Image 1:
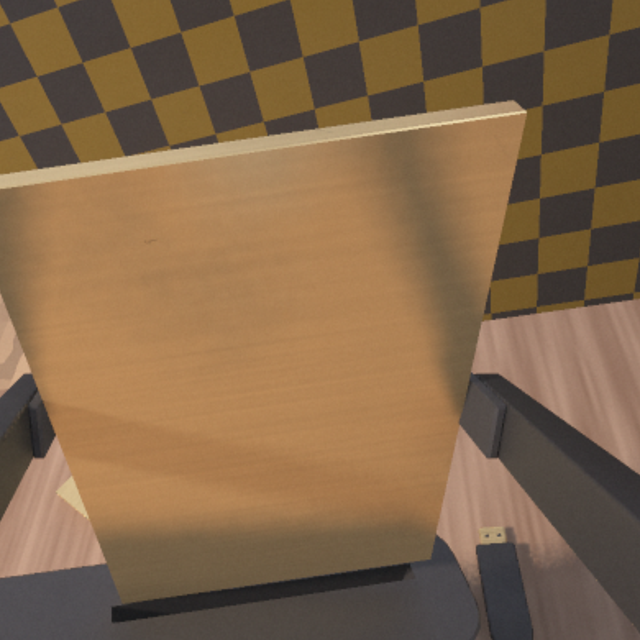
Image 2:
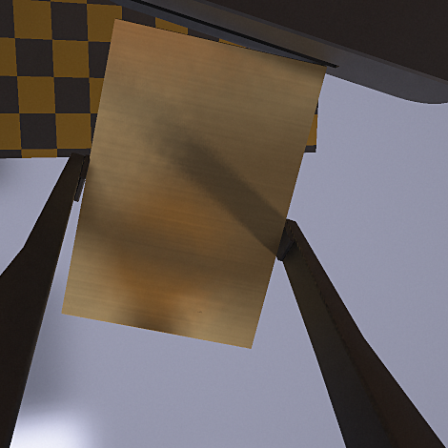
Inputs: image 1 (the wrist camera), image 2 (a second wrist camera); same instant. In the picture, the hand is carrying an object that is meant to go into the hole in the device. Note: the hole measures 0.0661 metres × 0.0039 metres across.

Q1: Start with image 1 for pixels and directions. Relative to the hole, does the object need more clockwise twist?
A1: No.

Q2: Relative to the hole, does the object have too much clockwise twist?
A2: Yes.

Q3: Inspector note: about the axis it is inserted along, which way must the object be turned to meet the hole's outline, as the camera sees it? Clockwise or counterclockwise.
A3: counterclockwise

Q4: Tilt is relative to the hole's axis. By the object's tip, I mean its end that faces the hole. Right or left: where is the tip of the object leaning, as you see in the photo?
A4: right

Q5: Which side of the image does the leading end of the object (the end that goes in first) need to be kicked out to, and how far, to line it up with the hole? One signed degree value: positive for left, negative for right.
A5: 6°

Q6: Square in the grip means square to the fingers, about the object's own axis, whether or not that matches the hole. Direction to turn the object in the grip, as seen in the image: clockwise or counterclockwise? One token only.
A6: clockwise

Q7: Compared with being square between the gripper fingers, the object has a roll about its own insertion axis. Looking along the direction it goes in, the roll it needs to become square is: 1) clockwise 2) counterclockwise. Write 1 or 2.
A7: 1

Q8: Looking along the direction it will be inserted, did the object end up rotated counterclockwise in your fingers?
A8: Yes

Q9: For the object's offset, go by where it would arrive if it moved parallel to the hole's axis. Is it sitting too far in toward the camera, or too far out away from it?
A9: Too far out away from it

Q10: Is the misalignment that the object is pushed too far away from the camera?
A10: Yes

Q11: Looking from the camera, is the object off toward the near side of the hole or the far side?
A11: Far side

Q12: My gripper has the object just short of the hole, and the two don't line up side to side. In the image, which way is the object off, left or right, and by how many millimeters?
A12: Right, 1.5 mm

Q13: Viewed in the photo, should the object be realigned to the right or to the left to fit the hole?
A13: Left
